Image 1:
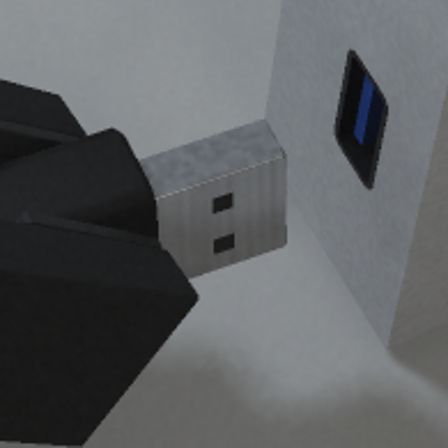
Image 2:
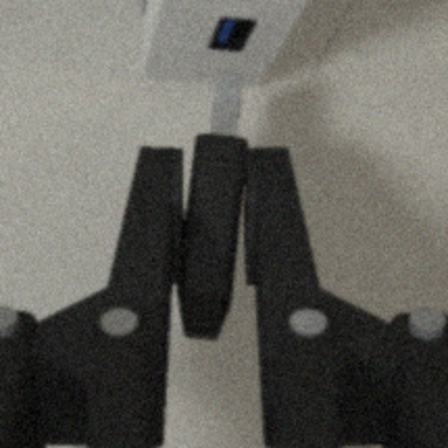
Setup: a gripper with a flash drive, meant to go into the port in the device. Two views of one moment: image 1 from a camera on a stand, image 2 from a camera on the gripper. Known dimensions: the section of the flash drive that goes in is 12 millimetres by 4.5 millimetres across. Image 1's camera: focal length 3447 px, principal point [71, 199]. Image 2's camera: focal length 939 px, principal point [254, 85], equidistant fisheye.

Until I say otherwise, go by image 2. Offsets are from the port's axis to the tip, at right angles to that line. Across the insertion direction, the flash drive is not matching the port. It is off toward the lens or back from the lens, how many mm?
Back from the lens, 3.7 mm.
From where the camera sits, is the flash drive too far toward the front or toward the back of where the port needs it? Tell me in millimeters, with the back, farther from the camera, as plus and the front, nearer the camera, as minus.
+3.7 mm
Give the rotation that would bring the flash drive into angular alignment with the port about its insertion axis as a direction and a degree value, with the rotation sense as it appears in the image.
clockwise 9 deg
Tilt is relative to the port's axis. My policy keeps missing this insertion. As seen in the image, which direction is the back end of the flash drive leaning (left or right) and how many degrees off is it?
Left, 6 degrees
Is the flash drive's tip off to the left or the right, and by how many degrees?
The right, 6°
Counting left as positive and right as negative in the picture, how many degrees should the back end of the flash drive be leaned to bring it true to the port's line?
-6°
